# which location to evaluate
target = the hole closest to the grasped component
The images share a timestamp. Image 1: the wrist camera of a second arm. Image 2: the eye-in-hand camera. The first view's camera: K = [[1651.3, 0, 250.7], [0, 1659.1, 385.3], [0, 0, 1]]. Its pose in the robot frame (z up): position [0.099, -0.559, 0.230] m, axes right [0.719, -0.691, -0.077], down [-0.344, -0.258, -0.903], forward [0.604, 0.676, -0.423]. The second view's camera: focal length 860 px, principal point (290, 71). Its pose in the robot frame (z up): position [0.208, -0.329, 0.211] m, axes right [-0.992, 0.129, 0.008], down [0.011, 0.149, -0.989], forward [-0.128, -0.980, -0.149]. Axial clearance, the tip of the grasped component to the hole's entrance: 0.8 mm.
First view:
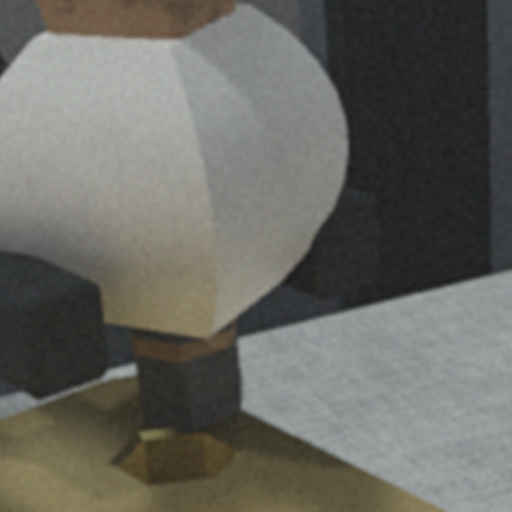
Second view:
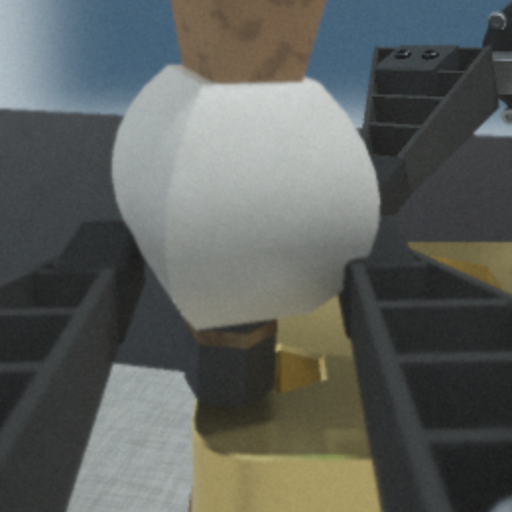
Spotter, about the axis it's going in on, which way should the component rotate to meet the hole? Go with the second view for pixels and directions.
Clockwise

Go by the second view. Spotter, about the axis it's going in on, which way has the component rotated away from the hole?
Counterclockwise

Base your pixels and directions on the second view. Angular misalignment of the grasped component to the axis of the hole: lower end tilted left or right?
left

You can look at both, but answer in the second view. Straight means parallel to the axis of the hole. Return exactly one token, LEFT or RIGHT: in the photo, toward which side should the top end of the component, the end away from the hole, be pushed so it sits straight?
LEFT

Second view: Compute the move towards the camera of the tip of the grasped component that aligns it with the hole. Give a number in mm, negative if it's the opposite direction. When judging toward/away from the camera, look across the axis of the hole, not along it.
-6.5

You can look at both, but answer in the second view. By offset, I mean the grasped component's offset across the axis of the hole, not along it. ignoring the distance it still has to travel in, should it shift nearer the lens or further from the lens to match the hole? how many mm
further from the lens, 6.5 mm

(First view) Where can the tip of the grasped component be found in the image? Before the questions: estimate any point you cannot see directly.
(194, 405)

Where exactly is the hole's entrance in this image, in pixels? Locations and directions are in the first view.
(177, 453)

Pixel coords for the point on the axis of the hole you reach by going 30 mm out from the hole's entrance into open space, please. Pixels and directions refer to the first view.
(147, 172)

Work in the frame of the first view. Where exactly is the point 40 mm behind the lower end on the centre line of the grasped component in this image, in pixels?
(144, 38)

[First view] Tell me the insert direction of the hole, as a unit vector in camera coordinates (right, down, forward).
[0.08, 0.90, 0.42]

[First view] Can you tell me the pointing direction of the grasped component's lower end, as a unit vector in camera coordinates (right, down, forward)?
[0.11, 0.89, 0.44]

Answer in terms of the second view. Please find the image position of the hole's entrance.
(281, 366)

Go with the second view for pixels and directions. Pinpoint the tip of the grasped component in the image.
(228, 385)

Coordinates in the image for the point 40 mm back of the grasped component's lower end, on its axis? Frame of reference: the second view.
(239, 86)

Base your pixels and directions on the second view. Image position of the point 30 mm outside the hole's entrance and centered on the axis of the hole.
(282, 157)

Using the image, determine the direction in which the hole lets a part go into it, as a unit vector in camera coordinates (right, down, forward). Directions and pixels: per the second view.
[-0.01, 0.99, 0.15]

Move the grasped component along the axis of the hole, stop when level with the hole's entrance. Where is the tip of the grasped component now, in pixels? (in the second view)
(228, 391)

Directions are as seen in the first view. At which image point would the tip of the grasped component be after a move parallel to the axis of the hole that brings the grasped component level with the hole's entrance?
(195, 412)
